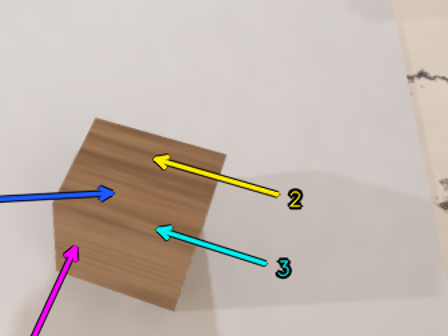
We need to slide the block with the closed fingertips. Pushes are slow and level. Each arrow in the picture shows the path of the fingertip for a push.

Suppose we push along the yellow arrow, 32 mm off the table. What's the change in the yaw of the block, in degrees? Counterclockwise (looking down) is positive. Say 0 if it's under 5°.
33
